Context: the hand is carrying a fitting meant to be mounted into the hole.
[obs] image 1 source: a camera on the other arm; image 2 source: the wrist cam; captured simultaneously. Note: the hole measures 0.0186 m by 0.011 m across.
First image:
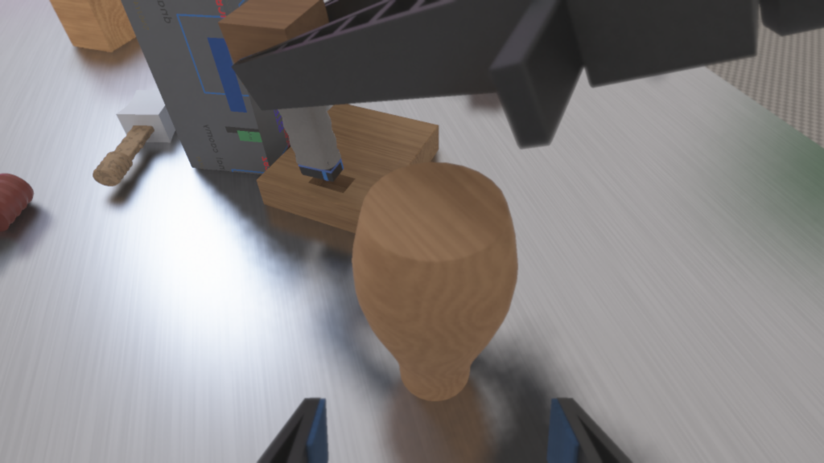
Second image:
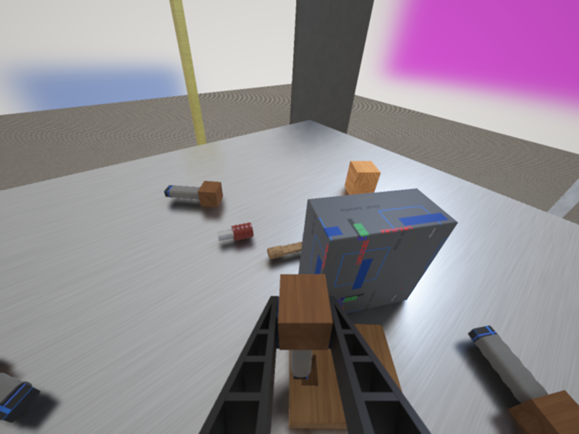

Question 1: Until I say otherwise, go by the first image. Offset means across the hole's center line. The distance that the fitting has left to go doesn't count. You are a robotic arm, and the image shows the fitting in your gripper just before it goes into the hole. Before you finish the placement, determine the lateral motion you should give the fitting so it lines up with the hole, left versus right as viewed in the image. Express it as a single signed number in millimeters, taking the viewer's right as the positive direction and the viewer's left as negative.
+3.1 mm

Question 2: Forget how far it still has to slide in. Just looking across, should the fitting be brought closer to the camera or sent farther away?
farther away

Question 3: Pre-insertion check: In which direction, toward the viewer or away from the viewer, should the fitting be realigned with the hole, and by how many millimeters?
Away from the viewer, 6.4 mm

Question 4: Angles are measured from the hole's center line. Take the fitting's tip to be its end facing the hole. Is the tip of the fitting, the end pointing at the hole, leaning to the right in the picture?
Yes
